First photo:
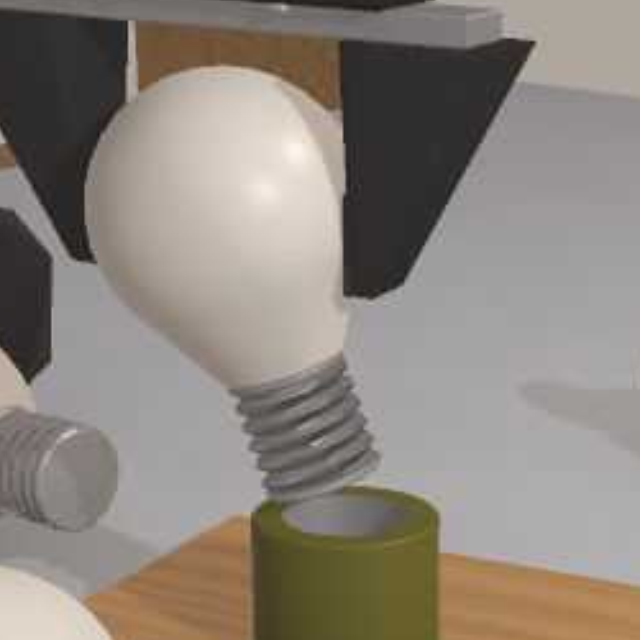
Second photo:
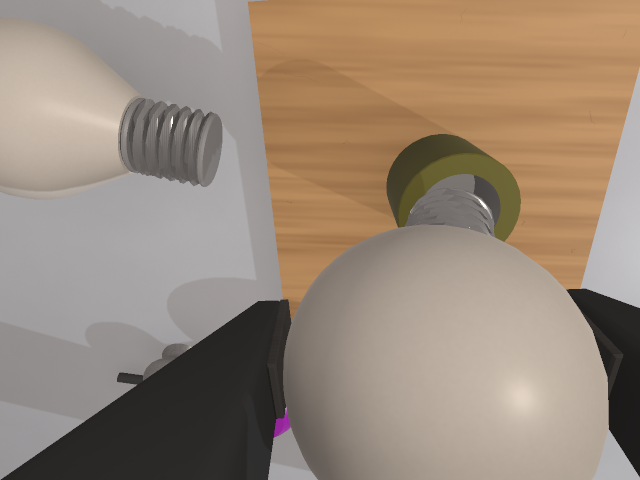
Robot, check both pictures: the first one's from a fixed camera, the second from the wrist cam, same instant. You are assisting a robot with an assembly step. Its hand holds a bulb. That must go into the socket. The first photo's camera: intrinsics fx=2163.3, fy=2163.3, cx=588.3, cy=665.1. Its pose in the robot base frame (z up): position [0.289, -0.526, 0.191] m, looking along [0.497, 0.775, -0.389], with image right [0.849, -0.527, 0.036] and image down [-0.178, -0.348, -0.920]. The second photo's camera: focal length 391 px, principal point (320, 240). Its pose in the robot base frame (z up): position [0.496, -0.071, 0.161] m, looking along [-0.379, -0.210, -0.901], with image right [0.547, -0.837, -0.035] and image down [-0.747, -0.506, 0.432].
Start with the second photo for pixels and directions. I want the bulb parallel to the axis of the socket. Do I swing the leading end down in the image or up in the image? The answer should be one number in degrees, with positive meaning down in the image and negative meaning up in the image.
7

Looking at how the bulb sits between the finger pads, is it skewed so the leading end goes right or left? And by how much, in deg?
Right, 18°

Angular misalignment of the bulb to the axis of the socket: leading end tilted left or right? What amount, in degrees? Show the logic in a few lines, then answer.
Leading end at (449, 223)
50 mm back along its center line: (433, 336)
If it were straight, that would be at (515, 322)
The difference has a component of 72.9 px left
At about 4.92 px/mm, that's 72.9 / 4.92 = 14.8 mm
Its rear end leans asin(14.8 / 50) = 17° that way, so its leading end points right
Answer: Right, 17°

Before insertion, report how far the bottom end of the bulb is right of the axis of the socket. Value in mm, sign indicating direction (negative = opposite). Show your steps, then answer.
Leading end at (449, 223), socket at (458, 213)
Gap along the axis ≈ 7.1 mm
Pushed straight in, it lands at (443, 214)
Its miss has a component of 14.7 px left
Scale that way ≈ 3.06 px/mm
Offset = 14.7 / 3.06 = 4.8 mm
Answer: -4.8

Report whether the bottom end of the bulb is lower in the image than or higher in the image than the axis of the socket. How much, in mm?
Lower, 0.5 mm
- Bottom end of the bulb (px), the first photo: (324, 479)
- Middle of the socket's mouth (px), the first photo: (345, 515)
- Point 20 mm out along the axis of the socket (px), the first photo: (345, 424)
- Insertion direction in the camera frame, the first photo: [-0.04, 0.92, 0.39]
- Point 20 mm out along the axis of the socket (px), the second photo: (478, 239)
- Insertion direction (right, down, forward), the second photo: [0.03, -0.43, 0.90]
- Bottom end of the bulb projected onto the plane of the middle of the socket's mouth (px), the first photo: (325, 511)

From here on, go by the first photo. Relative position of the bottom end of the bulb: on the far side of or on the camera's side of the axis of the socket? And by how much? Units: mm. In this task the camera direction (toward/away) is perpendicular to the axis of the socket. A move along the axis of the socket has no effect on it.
Far side, 2.1 mm

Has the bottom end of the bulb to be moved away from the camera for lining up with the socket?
No
